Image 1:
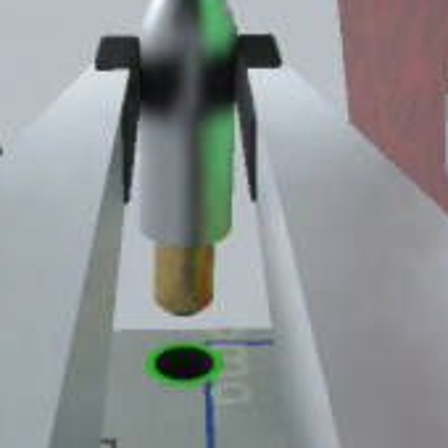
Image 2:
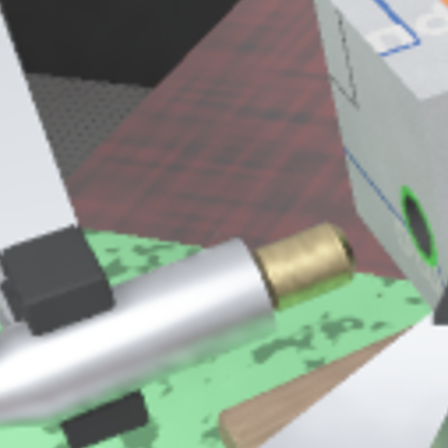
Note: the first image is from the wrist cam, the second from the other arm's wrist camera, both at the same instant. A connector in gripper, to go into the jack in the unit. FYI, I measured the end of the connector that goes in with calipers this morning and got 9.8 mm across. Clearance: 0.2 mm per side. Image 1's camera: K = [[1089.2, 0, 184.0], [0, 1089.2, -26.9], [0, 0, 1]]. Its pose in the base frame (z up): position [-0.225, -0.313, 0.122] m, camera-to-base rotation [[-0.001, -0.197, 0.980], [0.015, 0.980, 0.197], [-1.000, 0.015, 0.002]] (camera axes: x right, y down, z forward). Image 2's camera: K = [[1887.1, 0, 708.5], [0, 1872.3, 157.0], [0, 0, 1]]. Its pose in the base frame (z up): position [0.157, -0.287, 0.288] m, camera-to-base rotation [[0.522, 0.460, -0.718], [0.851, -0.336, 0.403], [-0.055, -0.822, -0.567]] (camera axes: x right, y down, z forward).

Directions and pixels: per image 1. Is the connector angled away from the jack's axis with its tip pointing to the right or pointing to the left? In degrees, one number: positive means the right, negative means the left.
-2

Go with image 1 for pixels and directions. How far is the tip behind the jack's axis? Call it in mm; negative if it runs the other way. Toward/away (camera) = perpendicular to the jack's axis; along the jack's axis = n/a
-1
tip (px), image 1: [183, 305]
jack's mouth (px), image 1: [184, 363]
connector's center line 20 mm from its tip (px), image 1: [185, 190]
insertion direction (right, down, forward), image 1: [0.02, 0.98, 0.21]
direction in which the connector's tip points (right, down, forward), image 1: [-0.02, 0.98, 0.22]
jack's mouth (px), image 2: [418, 226]
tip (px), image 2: [347, 249]
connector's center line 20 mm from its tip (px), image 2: [216, 301]
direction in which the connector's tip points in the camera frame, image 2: [0.86, -0.36, 0.37]
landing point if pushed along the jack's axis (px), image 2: [416, 223]
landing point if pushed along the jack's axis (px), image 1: [184, 366]
